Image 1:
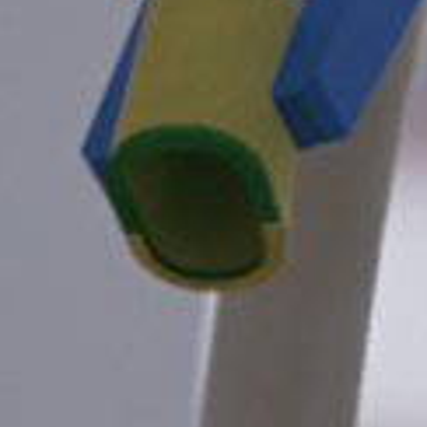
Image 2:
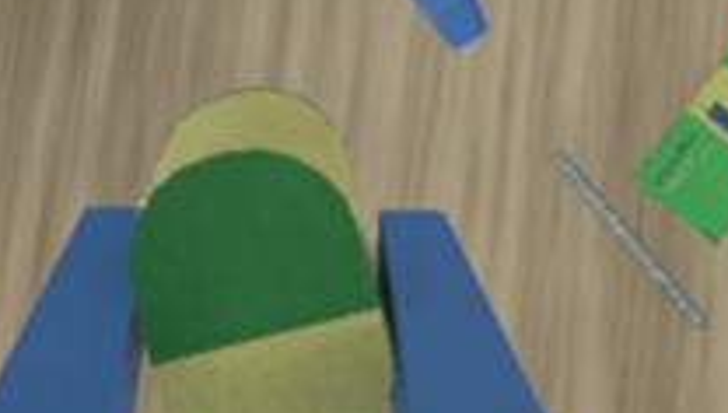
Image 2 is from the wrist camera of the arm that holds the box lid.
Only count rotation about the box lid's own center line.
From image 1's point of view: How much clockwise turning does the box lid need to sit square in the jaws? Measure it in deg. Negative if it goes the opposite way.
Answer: -15

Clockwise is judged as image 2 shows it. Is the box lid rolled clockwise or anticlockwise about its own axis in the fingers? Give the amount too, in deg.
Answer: 15 degrees anticlockwise

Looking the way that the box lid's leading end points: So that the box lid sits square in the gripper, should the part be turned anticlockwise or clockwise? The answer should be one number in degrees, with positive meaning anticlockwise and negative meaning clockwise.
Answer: -15

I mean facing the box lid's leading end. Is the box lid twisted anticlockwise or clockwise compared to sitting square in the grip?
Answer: Clockwise
